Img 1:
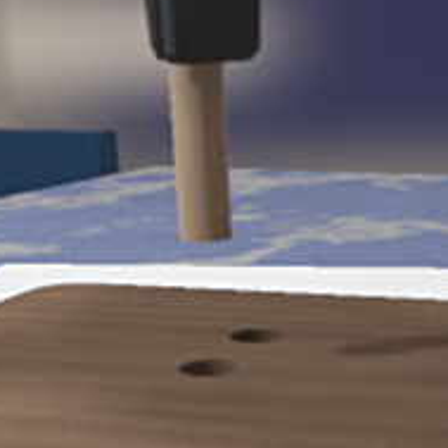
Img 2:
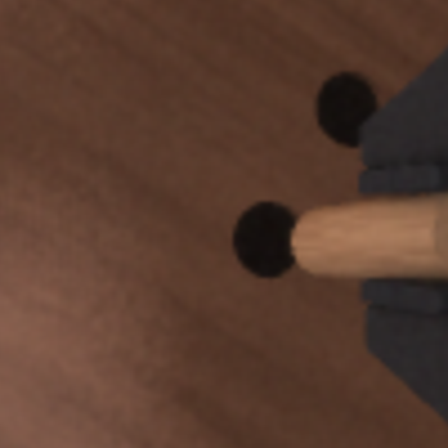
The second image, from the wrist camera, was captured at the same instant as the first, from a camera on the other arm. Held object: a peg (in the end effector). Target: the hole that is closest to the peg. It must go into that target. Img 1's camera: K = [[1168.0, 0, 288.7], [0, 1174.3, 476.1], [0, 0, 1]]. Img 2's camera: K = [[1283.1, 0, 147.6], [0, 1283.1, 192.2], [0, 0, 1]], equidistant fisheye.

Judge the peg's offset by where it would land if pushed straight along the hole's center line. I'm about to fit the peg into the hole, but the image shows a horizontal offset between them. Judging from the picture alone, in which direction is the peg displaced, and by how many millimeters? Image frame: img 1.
Right, 1 mm.
